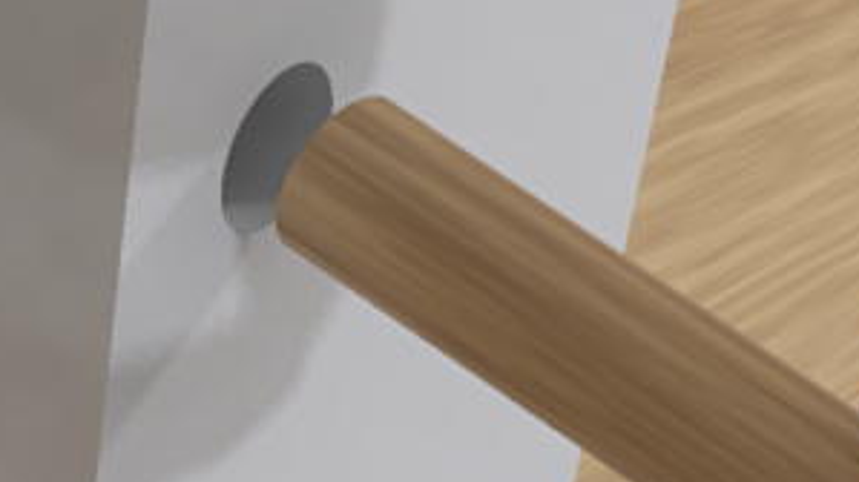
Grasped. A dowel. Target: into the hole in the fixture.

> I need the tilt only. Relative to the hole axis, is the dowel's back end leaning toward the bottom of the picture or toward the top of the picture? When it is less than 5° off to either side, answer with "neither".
down
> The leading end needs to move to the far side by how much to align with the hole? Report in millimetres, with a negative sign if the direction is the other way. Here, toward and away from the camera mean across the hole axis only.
0.1
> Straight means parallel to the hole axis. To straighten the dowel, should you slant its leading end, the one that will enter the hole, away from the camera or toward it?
toward
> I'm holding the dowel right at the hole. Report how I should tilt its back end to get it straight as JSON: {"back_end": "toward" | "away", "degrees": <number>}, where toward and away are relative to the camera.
{"back_end": "away", "degrees": 2}
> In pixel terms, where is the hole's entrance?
(278, 148)
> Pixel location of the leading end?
(338, 172)
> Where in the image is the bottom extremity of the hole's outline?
(238, 232)
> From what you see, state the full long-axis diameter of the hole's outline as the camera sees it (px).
186
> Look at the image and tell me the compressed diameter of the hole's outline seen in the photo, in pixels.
86
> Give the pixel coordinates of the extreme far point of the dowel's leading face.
(376, 190)
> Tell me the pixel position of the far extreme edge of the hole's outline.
(316, 165)
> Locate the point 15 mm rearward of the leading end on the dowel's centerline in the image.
(567, 326)
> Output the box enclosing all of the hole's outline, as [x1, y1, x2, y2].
[220, 61, 332, 234]
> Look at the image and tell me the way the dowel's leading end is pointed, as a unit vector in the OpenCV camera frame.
[-0.81, -0.53, 0.25]
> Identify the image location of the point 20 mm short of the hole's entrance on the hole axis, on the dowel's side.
(615, 303)
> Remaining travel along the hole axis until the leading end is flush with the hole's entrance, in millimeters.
3.6 mm
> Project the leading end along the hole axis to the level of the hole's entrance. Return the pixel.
(278, 145)
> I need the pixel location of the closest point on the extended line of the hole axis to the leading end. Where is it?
(337, 176)
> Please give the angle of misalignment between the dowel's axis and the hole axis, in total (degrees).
9
